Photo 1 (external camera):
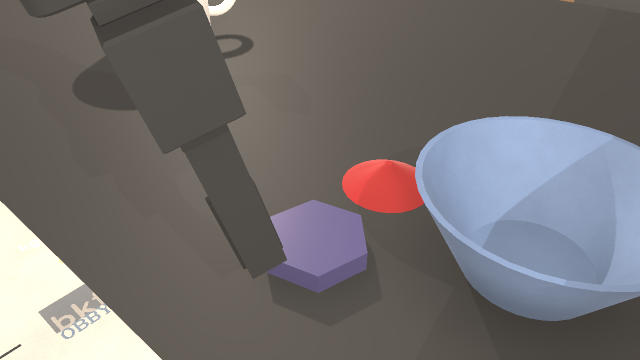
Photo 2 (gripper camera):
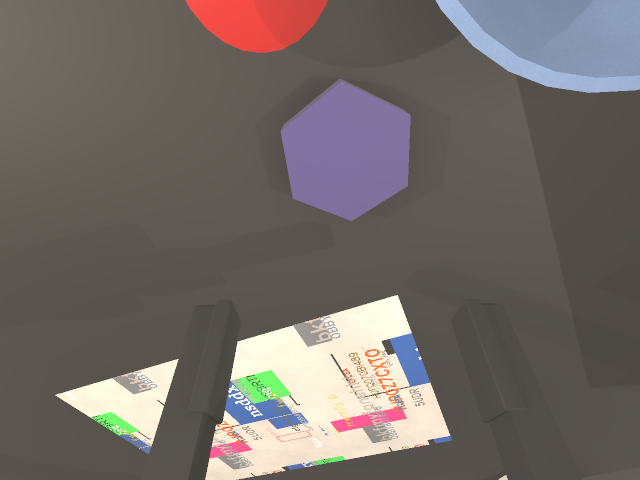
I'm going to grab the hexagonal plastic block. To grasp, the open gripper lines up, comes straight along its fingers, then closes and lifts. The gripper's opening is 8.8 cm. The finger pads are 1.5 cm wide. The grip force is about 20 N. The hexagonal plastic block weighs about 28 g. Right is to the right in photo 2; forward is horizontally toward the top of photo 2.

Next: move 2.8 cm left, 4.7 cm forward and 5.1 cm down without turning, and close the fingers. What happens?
A finger hits the hexagonal plastic block on the way in.
